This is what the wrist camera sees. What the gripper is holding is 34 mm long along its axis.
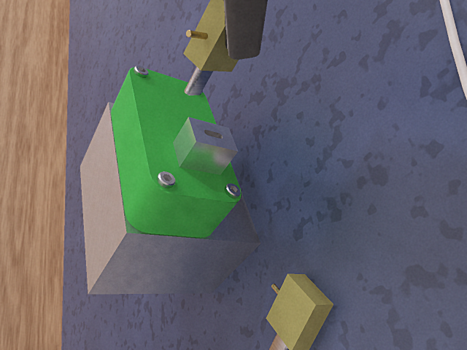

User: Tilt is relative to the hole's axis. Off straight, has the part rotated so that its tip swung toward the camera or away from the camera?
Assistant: Toward the camera

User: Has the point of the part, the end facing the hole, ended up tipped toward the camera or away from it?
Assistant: Toward the camera

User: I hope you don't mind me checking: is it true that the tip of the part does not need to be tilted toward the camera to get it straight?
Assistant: Yes

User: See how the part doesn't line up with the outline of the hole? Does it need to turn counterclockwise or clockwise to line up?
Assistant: clockwise

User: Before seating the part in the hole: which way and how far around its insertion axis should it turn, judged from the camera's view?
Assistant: clockwise 28°

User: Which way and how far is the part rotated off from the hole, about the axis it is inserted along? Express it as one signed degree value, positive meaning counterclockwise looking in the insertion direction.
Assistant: +28°

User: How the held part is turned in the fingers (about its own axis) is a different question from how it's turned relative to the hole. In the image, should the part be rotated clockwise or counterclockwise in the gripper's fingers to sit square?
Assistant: clockwise

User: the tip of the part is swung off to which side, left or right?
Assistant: right

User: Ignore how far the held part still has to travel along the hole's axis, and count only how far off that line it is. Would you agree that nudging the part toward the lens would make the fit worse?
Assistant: No

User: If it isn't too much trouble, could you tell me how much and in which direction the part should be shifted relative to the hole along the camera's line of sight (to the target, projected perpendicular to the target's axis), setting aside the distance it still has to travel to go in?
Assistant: 1.6 mm toward the camera

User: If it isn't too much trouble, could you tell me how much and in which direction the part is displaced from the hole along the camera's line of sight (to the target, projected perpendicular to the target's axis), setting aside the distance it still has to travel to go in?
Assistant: 1.6 mm away from the camera

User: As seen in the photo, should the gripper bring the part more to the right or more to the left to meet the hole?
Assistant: It should bring it more to the right.
